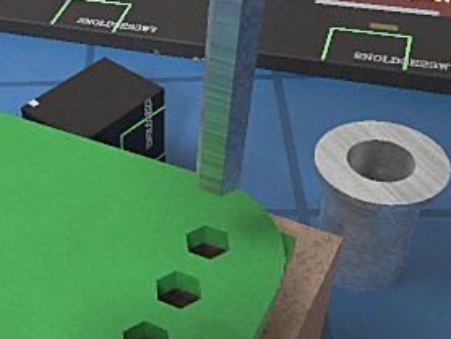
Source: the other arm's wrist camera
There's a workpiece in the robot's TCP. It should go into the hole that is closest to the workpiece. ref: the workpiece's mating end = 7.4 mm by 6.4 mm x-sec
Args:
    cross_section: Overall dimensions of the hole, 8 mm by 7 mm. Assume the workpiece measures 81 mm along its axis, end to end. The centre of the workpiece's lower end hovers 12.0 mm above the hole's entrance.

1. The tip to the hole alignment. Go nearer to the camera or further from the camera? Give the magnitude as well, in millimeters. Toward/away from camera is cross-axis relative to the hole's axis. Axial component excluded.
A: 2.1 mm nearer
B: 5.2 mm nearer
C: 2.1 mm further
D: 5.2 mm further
A

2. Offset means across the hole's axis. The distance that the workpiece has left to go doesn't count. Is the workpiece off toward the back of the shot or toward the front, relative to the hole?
Toward the back

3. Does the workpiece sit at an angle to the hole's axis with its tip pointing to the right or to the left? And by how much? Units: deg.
left, 1.9 degrees

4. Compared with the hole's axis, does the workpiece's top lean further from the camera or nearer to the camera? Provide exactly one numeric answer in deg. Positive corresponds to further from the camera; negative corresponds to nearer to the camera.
-0.8

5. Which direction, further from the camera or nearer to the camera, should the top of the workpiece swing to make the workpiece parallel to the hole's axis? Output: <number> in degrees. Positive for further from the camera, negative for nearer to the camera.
0.8

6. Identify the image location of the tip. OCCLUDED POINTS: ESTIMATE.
(216, 182)

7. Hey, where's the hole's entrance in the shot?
(207, 242)

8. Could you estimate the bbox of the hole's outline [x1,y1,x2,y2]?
[186, 226, 229, 258]

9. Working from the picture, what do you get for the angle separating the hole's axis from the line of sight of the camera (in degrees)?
42.2 degrees

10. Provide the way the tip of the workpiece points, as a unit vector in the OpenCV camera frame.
[0.10, 0.72, 0.69]

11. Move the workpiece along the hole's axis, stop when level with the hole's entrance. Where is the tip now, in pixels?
(213, 233)
